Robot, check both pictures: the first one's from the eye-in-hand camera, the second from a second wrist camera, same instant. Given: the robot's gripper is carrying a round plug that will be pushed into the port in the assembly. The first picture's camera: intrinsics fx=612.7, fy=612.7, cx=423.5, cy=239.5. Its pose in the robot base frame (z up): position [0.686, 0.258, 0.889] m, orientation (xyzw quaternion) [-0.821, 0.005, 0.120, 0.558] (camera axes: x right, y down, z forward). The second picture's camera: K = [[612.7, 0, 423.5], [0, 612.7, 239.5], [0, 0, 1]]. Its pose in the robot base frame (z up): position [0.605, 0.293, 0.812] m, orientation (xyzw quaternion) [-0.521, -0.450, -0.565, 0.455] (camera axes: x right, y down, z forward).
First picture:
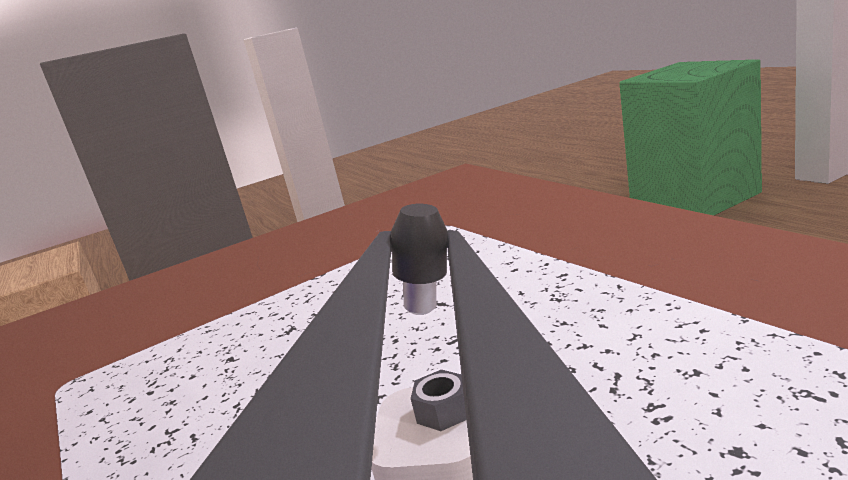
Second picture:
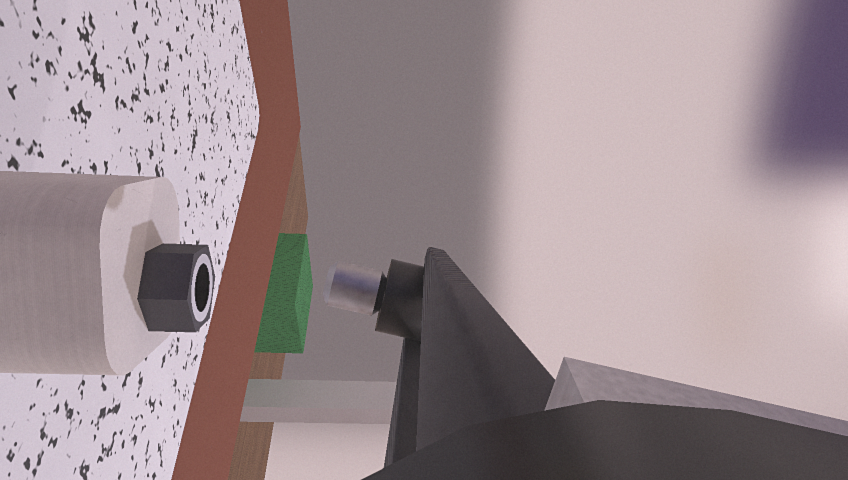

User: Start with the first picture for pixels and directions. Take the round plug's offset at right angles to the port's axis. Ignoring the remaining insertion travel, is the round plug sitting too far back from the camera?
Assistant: Yes.
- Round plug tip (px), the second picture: (326, 281)
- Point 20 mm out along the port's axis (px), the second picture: (289, 290)
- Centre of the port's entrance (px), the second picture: (202, 287)
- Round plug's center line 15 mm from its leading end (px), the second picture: (387, 295)
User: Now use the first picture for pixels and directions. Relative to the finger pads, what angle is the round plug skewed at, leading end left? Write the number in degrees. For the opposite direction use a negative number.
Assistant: 0
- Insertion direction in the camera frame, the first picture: [0.20, 0.92, 0.35]
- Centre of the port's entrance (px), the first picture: (438, 386)
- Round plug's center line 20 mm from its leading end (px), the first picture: (419, 254)
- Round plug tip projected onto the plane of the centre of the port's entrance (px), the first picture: (436, 379)
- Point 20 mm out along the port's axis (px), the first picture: (426, 336)
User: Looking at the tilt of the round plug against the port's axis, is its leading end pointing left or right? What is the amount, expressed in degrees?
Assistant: 11 deg left
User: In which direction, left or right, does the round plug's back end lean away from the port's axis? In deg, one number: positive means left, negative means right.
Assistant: -11
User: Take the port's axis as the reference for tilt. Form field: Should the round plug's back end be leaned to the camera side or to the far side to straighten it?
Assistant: The back end should be leaned 3° to the far side.
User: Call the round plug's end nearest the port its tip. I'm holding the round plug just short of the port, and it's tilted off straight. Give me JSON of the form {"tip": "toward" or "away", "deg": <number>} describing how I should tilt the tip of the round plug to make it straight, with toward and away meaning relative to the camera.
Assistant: {"tip": "toward", "deg": 3}
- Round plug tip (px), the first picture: (420, 309)
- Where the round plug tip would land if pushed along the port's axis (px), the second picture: (208, 278)
